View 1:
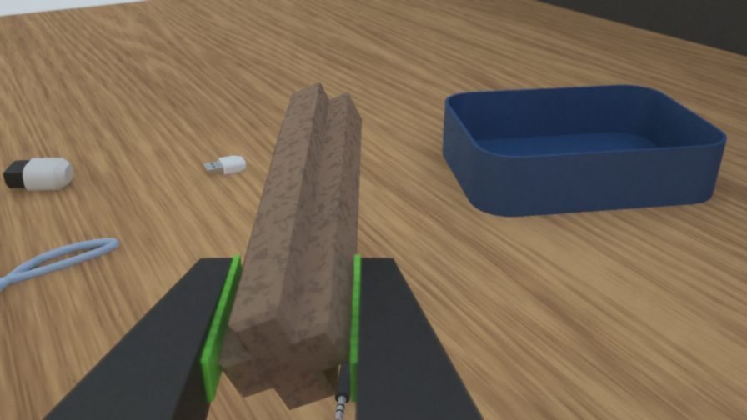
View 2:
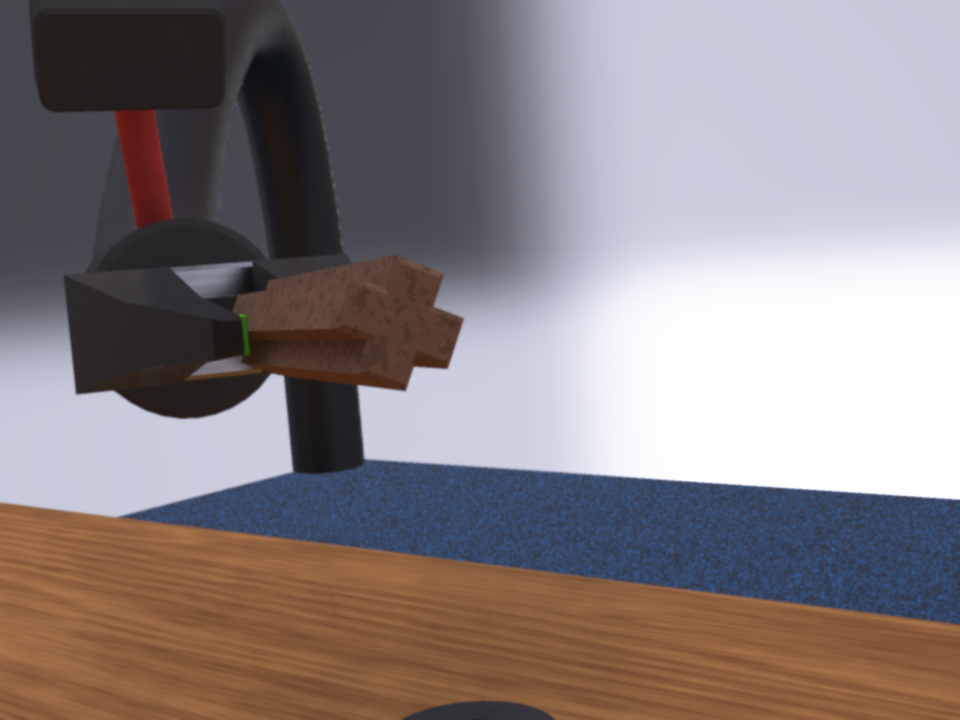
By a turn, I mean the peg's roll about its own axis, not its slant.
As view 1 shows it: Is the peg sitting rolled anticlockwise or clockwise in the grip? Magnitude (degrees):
anticlockwise, 24°
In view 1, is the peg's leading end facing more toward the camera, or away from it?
away
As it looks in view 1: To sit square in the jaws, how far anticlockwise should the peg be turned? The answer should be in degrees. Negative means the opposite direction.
-24
